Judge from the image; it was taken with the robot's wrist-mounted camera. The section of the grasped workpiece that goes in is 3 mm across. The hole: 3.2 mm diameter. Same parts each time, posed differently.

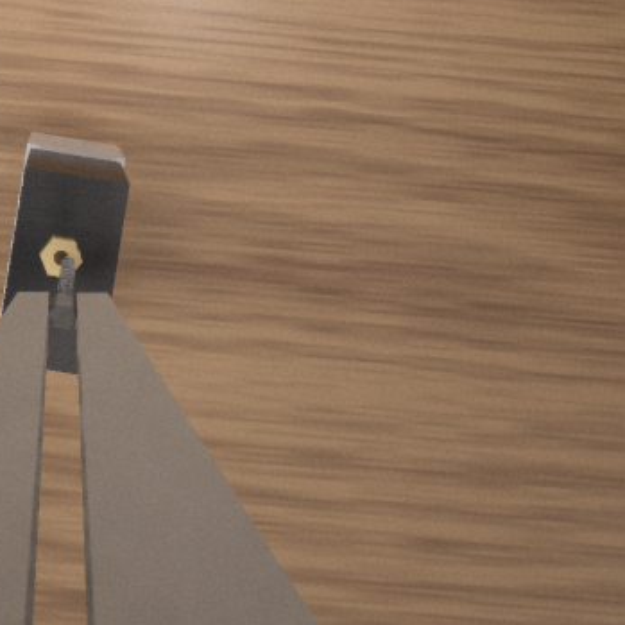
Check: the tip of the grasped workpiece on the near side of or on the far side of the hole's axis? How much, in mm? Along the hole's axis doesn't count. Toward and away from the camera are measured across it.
far side, 0.6 mm
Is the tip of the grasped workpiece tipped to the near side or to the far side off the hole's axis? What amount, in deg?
near side, 7.3°
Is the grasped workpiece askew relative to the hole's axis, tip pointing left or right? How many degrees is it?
right, 4.1°

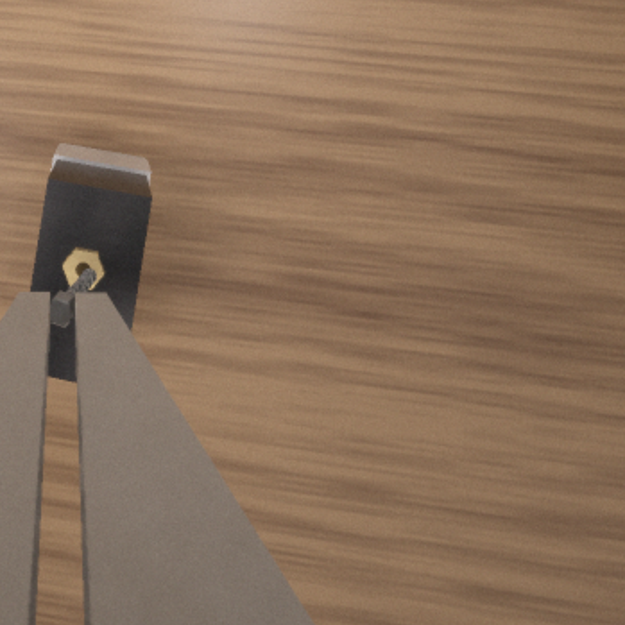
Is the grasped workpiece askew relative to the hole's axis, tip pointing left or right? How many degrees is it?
right, 16.4°

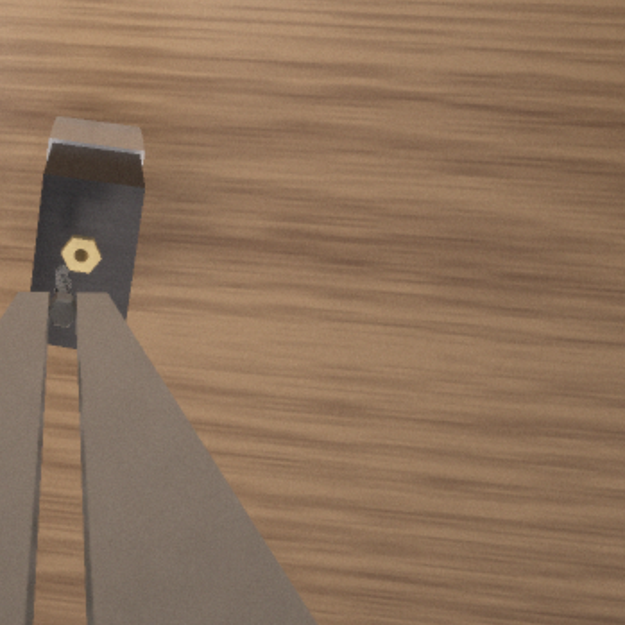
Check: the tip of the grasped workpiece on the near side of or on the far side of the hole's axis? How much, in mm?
near side, 0.5 mm
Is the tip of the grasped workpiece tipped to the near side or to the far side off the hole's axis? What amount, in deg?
far side, 10.3°
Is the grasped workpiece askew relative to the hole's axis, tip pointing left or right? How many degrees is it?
left, 3.6°

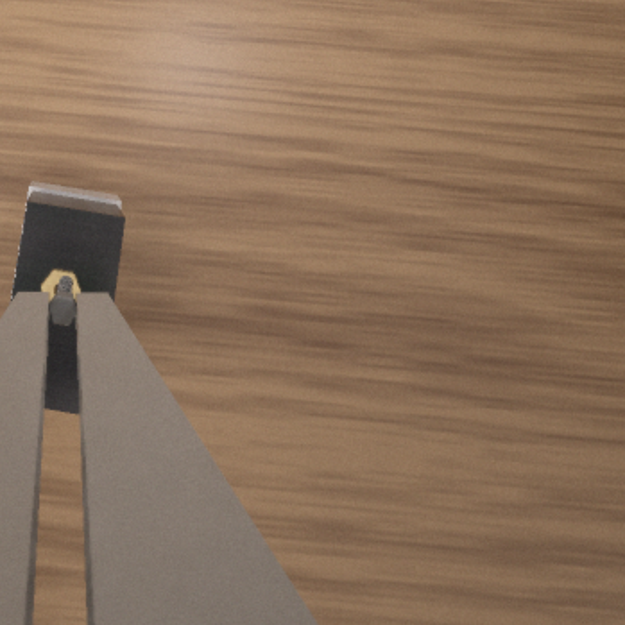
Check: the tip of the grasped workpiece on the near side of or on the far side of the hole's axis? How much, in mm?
near side, 3.4 mm
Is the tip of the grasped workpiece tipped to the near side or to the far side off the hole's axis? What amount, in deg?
0.0°
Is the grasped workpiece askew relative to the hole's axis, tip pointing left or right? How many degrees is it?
right, 1.9°
